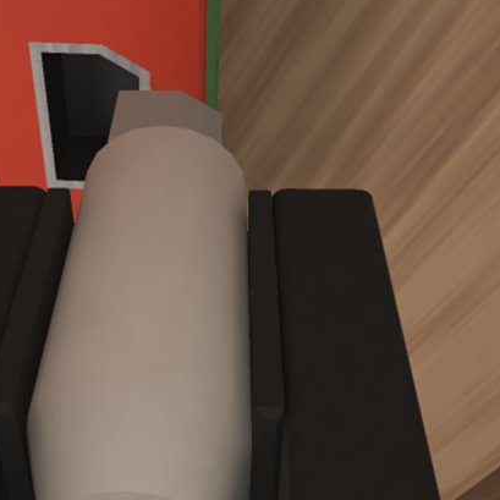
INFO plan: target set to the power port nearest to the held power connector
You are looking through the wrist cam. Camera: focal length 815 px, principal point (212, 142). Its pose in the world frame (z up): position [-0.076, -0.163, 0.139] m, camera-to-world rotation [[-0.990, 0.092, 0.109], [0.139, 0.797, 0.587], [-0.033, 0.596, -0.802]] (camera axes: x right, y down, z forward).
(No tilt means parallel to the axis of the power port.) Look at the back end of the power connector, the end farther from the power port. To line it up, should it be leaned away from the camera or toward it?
Away
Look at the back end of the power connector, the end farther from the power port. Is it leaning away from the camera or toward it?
Toward it
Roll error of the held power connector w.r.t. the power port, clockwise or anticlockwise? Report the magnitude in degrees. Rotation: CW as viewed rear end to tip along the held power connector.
anticlockwise, 1.4°
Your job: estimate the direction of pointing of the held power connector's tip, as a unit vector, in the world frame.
[0.02, 0.03, -1.00]
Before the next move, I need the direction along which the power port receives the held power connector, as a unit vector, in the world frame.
[0.00, 0.00, -1.00]
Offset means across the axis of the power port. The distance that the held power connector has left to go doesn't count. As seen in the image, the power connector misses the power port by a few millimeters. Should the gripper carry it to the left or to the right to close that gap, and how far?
To the left, 8.9 mm
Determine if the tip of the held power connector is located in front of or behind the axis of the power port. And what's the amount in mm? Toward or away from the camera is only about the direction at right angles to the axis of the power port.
in front, 3.4 mm
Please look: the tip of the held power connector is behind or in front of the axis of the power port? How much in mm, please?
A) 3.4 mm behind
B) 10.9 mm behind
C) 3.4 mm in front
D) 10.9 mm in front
C
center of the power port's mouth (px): (94, 121)
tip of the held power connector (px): (173, 161)
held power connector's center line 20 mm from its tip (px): (158, 307)
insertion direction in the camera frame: [0.03, -0.60, 0.80]
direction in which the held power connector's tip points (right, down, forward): [0.02, -0.57, 0.82]
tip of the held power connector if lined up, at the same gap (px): (81, 171)
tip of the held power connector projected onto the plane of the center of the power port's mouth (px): (179, 111)
